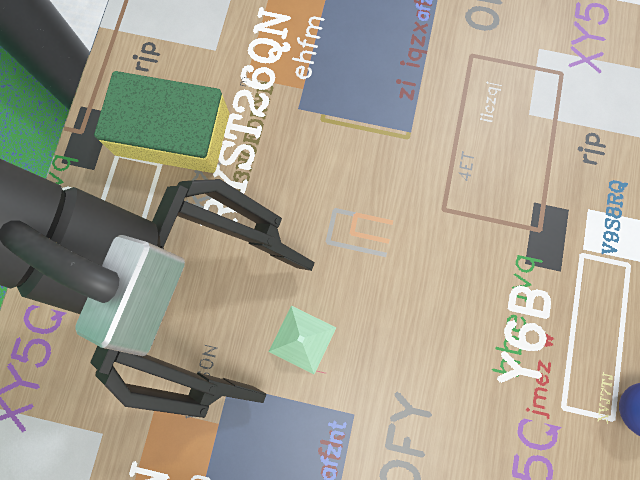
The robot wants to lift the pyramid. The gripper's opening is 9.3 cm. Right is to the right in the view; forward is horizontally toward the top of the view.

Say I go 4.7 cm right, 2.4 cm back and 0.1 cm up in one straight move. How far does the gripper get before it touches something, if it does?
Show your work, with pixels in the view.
Path of the gripper's tip: (282, 328) to (346, 362)
Height above the table: 2.0 cm to 2.0 cm
Nothing is in the way.
Answer: All the way
